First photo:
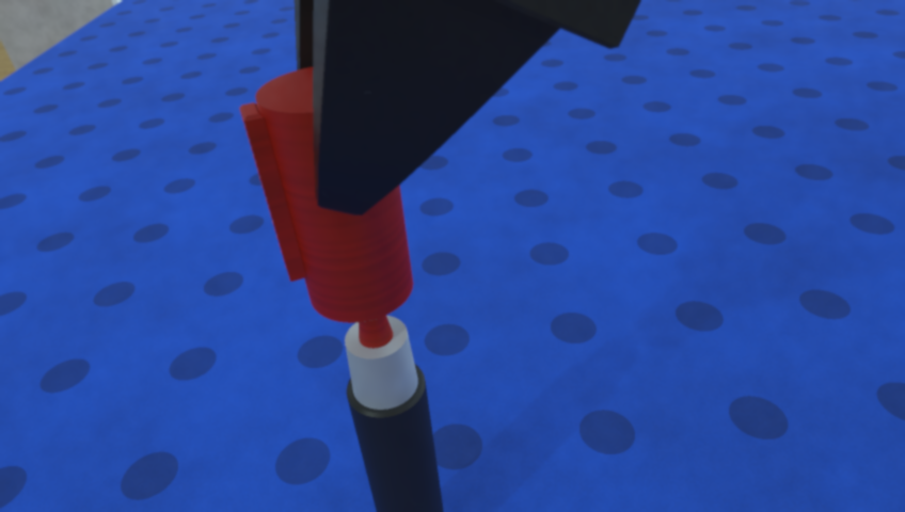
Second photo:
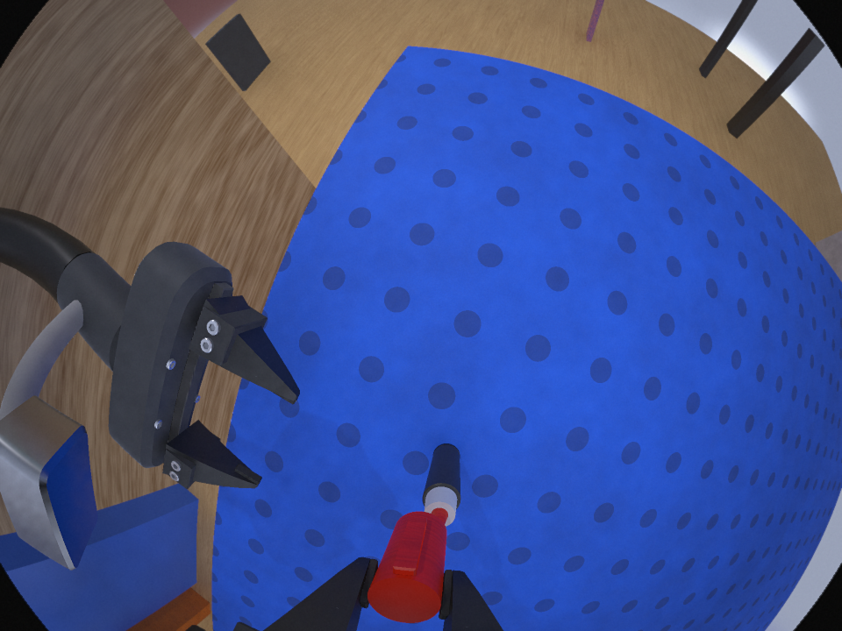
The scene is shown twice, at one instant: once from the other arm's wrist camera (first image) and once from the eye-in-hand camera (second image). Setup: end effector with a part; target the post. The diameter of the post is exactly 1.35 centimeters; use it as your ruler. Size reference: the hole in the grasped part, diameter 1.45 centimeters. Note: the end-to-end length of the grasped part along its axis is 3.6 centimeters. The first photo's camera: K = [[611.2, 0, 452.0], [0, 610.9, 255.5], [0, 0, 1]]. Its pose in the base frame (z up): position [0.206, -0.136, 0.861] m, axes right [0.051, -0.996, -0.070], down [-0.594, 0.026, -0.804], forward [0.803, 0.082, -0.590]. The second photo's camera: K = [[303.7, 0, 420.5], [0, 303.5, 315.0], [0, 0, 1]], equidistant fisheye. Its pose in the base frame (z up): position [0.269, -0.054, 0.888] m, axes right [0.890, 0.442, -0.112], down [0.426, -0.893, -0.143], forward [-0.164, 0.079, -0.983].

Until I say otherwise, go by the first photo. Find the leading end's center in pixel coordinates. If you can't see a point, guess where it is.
[362, 289]

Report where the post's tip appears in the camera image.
[369, 300]

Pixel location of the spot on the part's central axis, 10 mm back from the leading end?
[352, 241]

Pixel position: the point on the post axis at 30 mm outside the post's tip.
[340, 154]

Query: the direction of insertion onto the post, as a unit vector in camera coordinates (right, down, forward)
[0.07, 0.80, 0.59]

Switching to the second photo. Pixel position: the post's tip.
[438, 526]

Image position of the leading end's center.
[420, 532]

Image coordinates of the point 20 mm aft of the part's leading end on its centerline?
[412, 566]

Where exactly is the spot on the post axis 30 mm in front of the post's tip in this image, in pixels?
[431, 577]

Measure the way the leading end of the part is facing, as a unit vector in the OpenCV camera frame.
[0.11, 0.14, 0.98]

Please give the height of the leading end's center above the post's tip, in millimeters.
7.4

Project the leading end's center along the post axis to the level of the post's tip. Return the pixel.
[423, 521]

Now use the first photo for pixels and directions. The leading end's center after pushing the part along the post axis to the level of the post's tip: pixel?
[368, 321]

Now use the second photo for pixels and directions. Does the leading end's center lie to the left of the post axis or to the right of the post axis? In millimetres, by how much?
5.6 mm left

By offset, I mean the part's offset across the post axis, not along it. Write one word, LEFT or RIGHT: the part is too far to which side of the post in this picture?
LEFT

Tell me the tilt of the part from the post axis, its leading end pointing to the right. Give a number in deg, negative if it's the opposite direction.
0

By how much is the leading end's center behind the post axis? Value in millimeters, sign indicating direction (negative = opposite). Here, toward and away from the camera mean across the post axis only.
-1.0

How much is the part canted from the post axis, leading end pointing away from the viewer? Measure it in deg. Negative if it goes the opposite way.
0

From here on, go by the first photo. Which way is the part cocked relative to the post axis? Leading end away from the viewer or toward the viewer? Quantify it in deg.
0°
